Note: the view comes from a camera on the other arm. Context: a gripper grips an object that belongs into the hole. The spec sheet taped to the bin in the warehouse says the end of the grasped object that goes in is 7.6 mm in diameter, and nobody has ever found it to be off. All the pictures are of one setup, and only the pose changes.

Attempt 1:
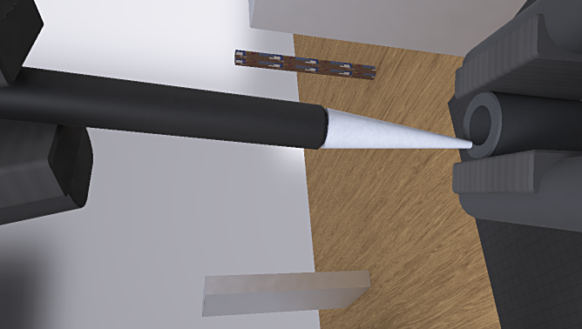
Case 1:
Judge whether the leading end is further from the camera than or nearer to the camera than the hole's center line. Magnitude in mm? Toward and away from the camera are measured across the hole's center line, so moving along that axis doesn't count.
2.5 mm further

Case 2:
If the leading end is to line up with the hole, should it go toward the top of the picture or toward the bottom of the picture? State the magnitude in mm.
4.0 mm up

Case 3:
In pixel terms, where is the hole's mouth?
[479, 125]

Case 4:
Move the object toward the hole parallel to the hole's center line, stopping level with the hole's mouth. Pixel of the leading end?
[471, 144]

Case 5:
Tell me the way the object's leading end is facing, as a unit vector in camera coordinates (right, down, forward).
[0.94, 0.06, 0.33]

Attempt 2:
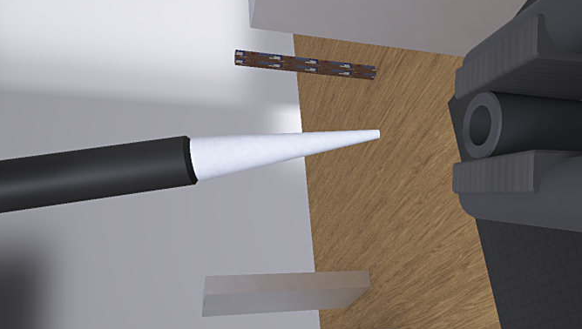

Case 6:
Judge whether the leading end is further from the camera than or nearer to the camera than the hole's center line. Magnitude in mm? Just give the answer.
5.8 mm nearer

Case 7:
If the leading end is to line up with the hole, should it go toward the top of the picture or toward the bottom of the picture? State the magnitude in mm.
2.9 mm up

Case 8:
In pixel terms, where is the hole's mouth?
[479, 125]

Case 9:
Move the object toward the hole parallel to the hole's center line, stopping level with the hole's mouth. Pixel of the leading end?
[494, 141]

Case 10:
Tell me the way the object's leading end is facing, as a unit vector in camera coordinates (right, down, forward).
[0.98, -0.16, 0.12]

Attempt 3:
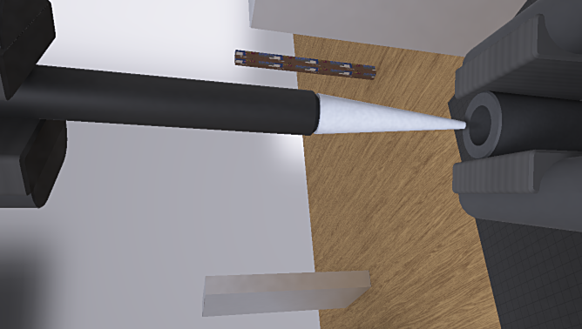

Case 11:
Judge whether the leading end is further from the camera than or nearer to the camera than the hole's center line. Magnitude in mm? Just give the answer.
3.5 mm further

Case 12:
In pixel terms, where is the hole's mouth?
[479, 125]

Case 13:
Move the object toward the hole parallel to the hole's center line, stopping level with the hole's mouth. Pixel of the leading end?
[470, 125]

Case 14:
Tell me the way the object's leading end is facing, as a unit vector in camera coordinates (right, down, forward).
[0.94, 0.01, 0.33]

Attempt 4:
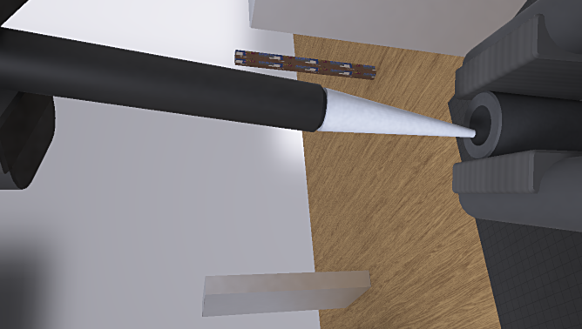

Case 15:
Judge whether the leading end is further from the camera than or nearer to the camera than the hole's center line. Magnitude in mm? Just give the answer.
1.7 mm nearer

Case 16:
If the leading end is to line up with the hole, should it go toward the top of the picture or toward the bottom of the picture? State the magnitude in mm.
1.6 mm up

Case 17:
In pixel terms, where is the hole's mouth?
[479, 125]

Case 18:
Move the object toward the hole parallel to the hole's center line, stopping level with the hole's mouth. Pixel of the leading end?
[483, 134]

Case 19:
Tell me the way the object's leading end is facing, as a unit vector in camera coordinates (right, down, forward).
[0.92, 0.08, 0.38]
